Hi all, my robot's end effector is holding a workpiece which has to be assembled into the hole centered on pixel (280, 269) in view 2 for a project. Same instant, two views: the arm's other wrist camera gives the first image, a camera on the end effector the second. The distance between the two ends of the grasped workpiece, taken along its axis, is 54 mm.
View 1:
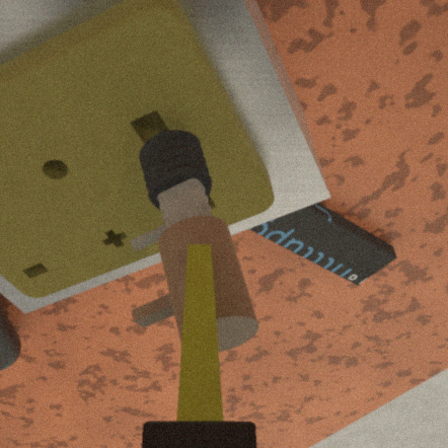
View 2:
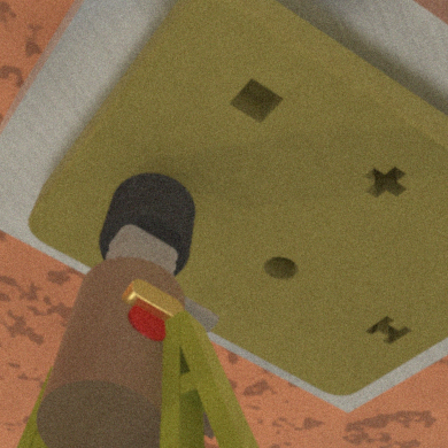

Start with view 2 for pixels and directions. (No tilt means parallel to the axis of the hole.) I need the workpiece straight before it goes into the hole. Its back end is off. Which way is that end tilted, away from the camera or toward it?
Toward the camera.
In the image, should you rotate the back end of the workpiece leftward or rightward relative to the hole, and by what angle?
Leftward, 2°
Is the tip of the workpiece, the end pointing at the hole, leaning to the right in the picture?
No
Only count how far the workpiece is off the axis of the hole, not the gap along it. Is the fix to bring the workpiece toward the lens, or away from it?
Away from the lens, 16.5 mm.
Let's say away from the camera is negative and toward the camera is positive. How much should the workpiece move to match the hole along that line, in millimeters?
-16.5 mm
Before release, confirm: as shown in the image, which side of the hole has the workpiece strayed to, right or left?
Left
